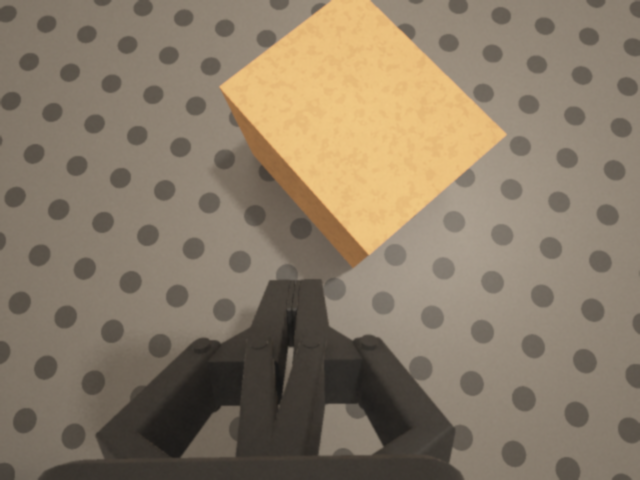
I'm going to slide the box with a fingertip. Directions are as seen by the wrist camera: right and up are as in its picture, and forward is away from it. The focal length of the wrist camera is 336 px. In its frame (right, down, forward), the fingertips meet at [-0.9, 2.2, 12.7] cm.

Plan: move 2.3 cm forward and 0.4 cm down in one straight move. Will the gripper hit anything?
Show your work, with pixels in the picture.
Path of the gripper's tip: [296, 297] to [300, 296]
Height above the table: 6.1 cm to 3.8 cm
Nothing is in the way.
Answer: No.

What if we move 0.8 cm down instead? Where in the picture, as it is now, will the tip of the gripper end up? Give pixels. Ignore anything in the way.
[296, 317]

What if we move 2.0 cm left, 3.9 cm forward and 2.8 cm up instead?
[260, 226]
